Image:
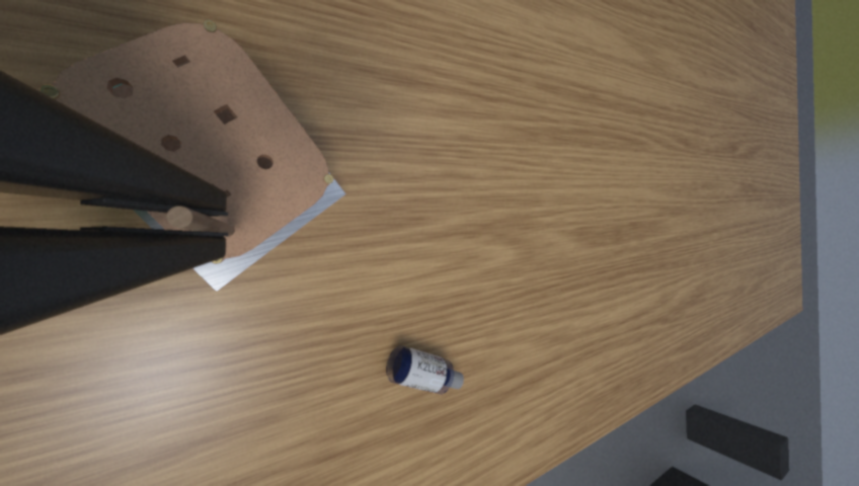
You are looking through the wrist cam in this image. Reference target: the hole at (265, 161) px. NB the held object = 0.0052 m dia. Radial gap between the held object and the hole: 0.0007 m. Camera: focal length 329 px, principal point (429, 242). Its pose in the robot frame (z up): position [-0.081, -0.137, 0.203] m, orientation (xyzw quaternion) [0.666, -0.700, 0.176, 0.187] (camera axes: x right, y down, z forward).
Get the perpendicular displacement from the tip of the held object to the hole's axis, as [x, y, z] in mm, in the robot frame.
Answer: [29.5, -15.3, 0.0]
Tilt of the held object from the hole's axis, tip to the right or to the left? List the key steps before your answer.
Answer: Tip at (227, 230)
50 mm back along its center line: (185, 218)
If it were straight, that would be at (220, 224)
The difference has a component of 34.9 px to the left
At about 4.66 px/mm, that's 34.9 / 4.66 = 7.5 mm
Its top leans asin(7.5 / 50) = 9° that way, so its tip points to the right
Answer: right
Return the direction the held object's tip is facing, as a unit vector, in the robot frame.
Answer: [-0.03, -0.15, -0.99]
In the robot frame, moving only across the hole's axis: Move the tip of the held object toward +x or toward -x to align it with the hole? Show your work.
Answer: Move to the right ≈ 13.8 mm, along [-0.05, -1.00, 0.00]
Move toward the bottom of the picture ≈ -30.2 mm, along [-1.00, 0.05, 0.00]
x: 13.8 × -0.05 + -30.2 × -1.0 = 29.5 mm
Answer: +x
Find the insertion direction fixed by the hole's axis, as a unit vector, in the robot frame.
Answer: [0.00, 0.00, -1.00]
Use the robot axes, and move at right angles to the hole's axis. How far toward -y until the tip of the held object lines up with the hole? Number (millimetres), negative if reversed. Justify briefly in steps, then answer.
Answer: Move to the right ≈ 13.8 mm, along [-0.05, -1.00, 0.00]
Move toward the bottom of the picture ≈ -30.2 mm, along [-1.00, 0.05, 0.00]
y: 13.8 × -1.0 + -30.2 × 0.05 = -15.3 mm
Answer: 15.3
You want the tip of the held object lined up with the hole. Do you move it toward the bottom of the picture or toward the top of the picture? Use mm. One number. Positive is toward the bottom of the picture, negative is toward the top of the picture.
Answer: -30.2
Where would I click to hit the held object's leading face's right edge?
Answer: (234, 230)
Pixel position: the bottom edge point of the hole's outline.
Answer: (265, 169)
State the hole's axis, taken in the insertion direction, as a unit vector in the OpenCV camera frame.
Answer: [-0.50, 0.00, 0.87]
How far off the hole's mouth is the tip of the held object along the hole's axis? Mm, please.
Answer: Hard to tell when looking along the axis: roughly 0 to 15 mm. A look from the side would help.
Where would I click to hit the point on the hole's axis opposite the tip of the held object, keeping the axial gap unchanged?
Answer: (266, 158)
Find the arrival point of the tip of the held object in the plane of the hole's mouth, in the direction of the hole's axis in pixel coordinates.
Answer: (228, 230)
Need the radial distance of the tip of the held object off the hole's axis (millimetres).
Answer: 33.2 mm
